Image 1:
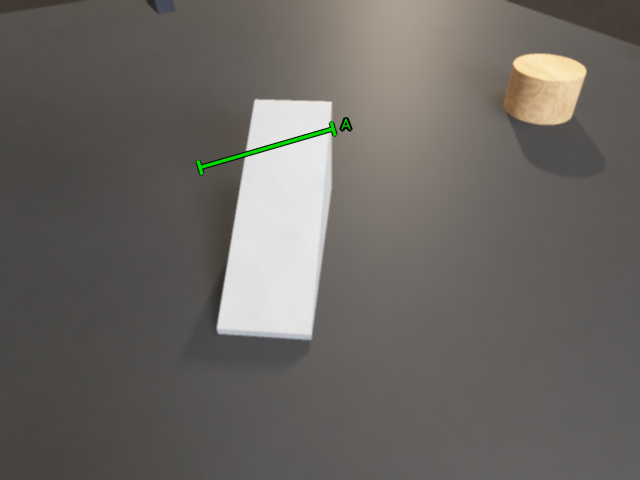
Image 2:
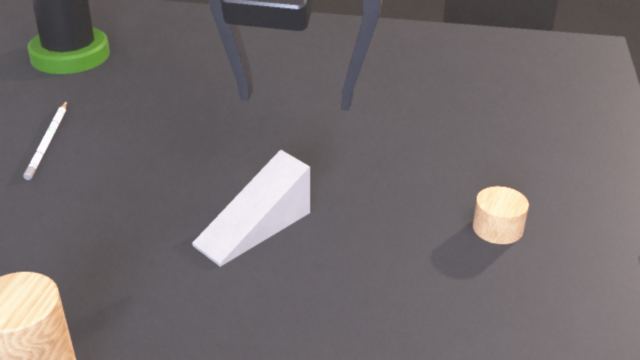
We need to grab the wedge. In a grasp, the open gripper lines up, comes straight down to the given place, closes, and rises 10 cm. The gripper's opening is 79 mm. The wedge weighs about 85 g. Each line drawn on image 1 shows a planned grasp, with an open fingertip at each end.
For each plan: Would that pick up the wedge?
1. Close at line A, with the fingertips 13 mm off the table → No
